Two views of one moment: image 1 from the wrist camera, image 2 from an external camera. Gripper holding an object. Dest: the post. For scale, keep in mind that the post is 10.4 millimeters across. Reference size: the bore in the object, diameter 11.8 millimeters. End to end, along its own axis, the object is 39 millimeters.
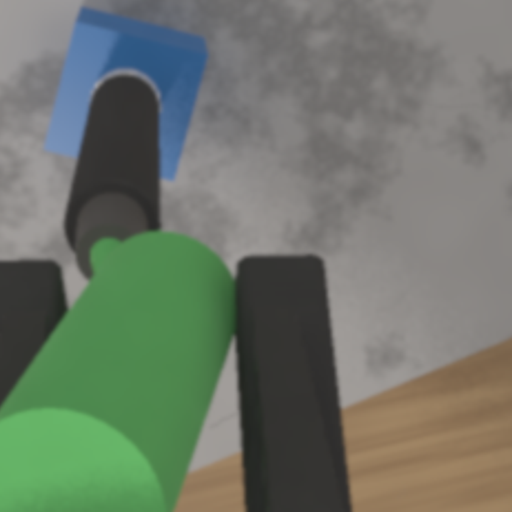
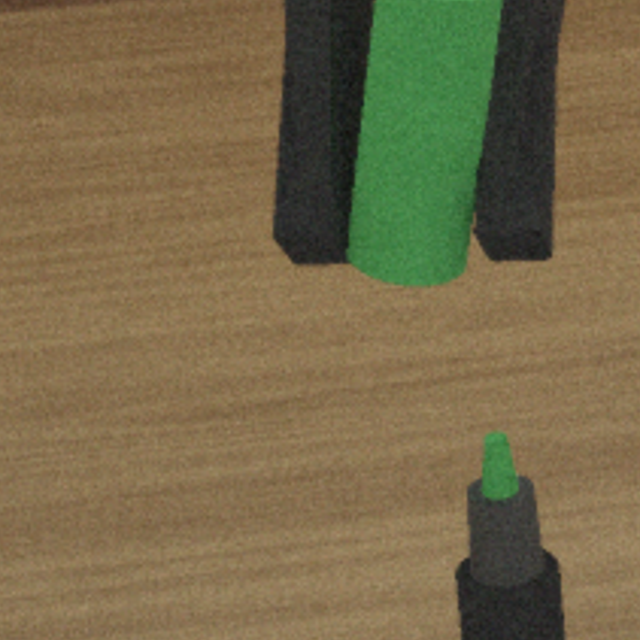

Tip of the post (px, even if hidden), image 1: (106, 278)
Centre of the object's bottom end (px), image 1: (166, 301)
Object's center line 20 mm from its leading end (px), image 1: (122, 388)
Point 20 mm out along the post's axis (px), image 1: (99, 344)
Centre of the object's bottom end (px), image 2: (406, 260)
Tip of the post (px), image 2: (495, 436)
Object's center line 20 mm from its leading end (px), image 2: (424, 117)
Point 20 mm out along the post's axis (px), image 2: (483, 303)
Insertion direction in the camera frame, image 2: [0.07, 0.94, 0.34]
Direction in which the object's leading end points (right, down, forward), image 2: [-0.13, 0.92, 0.37]
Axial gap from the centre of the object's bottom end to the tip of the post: 30.8 mm
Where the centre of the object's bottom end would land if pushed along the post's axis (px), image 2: (427, 472)
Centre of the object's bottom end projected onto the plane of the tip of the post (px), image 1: (164, 206)

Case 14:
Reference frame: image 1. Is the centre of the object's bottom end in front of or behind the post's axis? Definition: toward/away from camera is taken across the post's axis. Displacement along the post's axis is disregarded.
In front

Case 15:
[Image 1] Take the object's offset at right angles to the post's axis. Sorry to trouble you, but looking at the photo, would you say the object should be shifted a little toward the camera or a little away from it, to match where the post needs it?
away

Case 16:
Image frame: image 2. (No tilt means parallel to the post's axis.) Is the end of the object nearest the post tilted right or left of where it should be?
left

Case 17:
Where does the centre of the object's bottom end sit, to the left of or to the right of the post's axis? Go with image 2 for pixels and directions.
Left

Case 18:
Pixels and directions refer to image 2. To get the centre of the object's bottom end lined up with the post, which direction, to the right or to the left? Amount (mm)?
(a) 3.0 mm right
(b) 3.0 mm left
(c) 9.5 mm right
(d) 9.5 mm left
c
